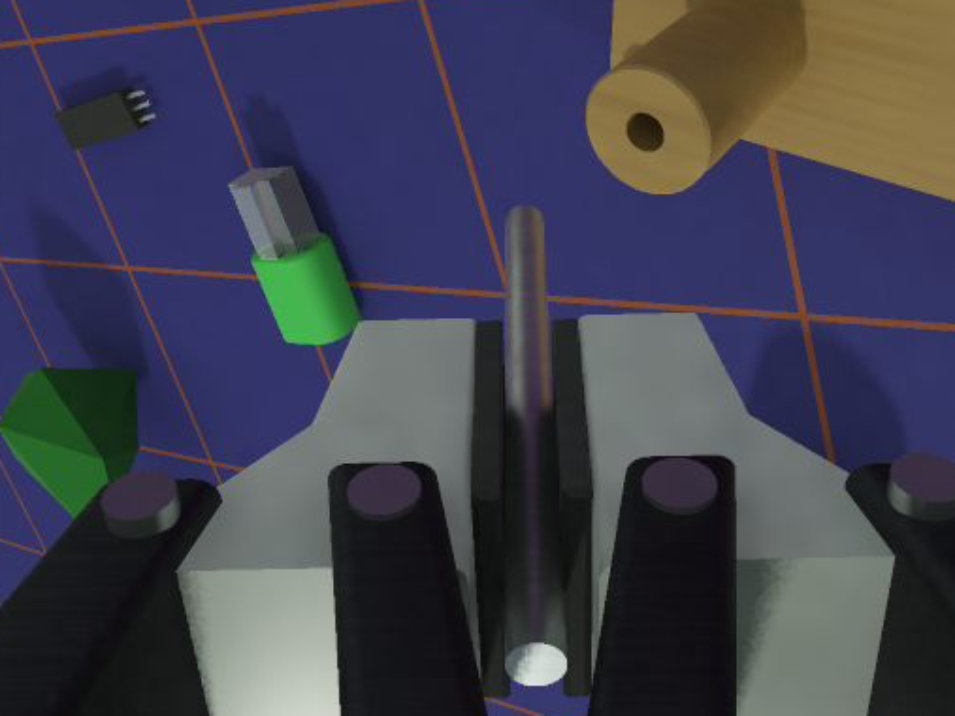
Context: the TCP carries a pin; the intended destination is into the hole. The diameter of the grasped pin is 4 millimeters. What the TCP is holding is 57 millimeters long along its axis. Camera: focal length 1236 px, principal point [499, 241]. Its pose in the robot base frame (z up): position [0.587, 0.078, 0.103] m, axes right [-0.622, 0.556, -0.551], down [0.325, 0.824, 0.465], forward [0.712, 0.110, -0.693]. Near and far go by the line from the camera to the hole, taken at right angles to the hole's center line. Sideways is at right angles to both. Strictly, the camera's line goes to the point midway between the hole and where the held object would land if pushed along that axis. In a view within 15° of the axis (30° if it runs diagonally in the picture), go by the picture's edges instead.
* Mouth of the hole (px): [644, 132]
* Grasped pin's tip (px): [524, 221]
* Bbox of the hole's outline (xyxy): [625, 112, 664, 152]
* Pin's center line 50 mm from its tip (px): [533, 580]
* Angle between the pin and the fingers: 0°
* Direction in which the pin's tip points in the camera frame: [0.00, -0.51, 0.86]
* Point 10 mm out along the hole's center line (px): [602, 169]
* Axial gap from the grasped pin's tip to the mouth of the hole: 23.2 mm
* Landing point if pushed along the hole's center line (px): [630, 131]

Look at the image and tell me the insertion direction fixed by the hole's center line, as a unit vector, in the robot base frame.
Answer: [0.00, 0.00, -1.00]

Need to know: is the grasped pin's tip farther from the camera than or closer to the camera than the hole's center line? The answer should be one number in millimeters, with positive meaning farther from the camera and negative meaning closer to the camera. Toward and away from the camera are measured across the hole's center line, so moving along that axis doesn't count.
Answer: 1.5

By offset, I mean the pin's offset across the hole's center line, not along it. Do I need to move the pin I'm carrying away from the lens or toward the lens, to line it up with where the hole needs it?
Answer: I need to move it toward the lens.

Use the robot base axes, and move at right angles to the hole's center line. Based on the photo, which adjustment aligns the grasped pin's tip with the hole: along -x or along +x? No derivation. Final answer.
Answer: -x

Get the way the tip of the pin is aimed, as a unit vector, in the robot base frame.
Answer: [0.44, -0.32, -0.84]

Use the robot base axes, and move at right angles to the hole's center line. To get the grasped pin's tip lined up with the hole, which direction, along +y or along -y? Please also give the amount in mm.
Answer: +y, 0.9 mm

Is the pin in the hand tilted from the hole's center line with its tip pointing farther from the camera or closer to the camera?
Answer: Farther

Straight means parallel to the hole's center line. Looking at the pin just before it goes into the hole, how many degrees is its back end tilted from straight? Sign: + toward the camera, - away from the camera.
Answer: +25°

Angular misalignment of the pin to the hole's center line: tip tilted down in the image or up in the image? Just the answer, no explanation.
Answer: Up

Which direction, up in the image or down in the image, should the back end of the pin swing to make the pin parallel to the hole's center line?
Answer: Up
